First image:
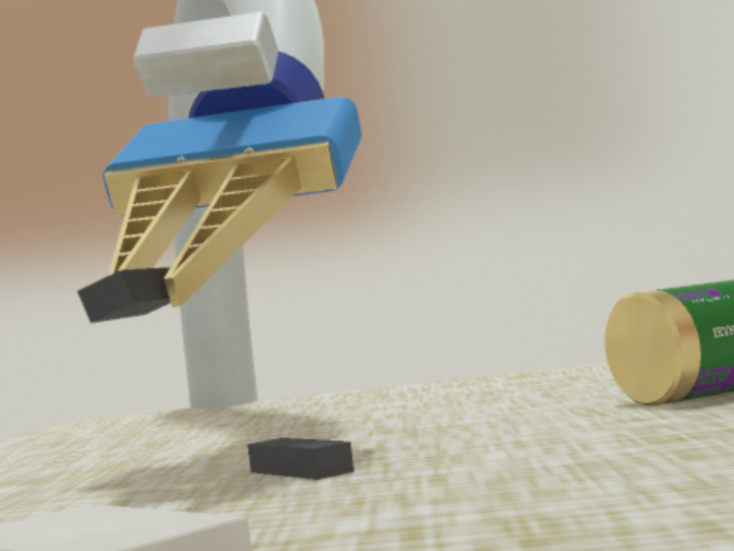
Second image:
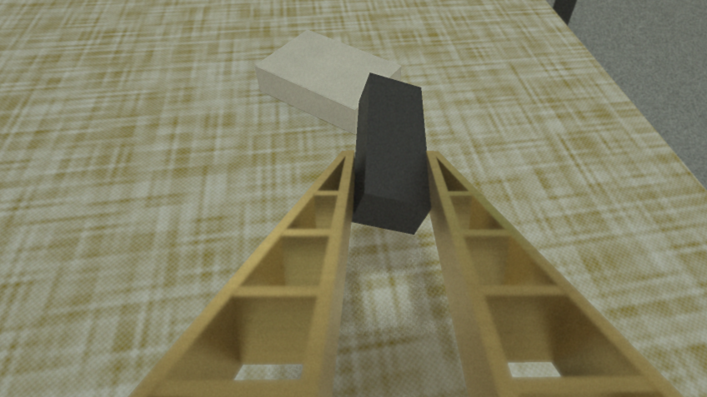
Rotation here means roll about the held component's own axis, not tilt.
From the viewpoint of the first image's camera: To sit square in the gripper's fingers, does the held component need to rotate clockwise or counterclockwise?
clockwise
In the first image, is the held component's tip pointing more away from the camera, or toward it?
toward
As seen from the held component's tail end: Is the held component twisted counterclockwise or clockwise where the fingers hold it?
clockwise
